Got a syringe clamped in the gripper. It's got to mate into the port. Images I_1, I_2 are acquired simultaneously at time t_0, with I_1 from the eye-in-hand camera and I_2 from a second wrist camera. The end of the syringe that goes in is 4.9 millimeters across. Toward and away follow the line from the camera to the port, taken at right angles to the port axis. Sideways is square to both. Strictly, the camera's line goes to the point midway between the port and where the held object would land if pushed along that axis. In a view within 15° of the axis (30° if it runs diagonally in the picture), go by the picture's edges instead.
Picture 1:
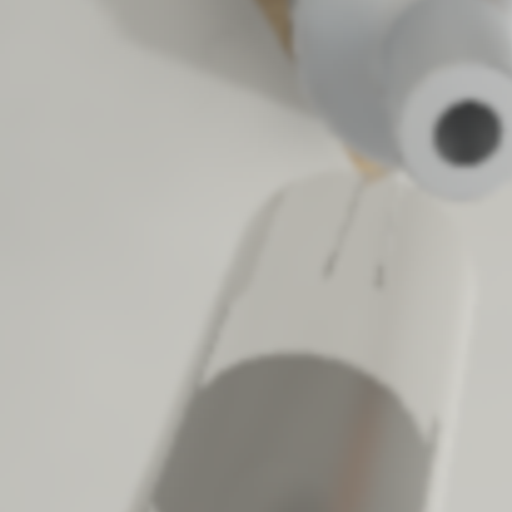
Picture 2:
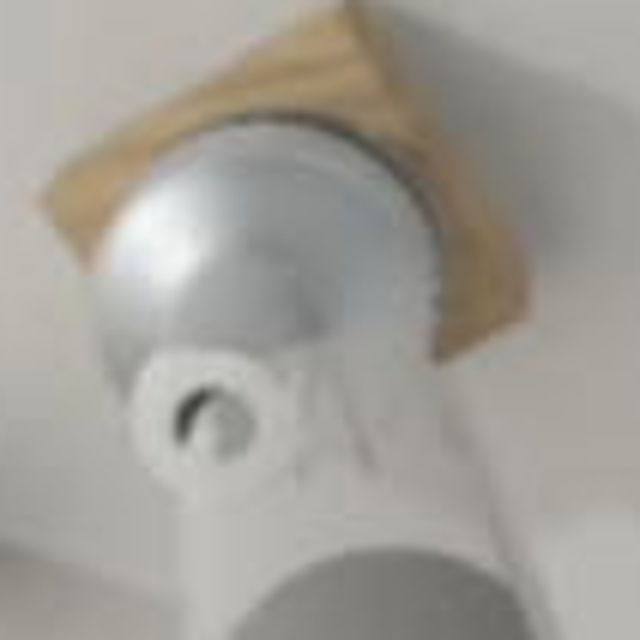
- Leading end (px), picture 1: [379, 186]
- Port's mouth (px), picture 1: [467, 134]
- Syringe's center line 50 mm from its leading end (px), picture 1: [304, 454]
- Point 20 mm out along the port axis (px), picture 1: [492, 224]
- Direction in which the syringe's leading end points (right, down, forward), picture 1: [0.17, -0.61, 0.77]
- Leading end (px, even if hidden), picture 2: [315, 369]
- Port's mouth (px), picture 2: [213, 425]
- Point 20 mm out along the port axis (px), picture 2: [169, 532]
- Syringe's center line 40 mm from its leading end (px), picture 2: [363, 604]
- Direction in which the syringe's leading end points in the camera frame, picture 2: [-0.16, -0.32, 0.93]
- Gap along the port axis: 0.5 mm
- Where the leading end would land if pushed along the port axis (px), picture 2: [316, 367]
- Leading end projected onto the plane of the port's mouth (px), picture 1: [379, 184]
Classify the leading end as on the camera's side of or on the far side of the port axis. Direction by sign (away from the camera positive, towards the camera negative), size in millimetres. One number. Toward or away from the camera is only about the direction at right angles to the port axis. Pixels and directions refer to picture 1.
2.5
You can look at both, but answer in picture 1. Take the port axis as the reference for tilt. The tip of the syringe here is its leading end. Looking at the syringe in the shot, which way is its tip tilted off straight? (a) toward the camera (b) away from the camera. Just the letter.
b
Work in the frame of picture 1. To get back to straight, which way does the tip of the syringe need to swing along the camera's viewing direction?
Toward the camera
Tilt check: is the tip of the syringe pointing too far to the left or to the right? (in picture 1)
right
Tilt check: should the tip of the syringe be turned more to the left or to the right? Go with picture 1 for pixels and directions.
left
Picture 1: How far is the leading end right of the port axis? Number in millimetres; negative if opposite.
-8.7
